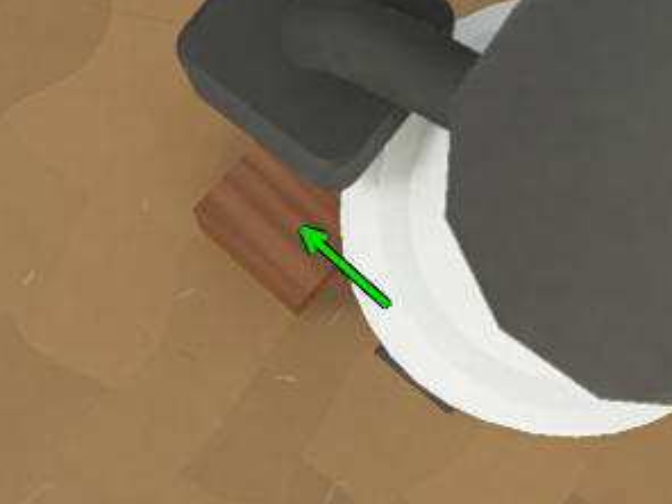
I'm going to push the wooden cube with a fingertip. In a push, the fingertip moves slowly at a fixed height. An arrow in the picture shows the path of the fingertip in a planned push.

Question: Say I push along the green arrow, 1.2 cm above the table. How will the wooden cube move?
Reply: It slides along with almost no turn.
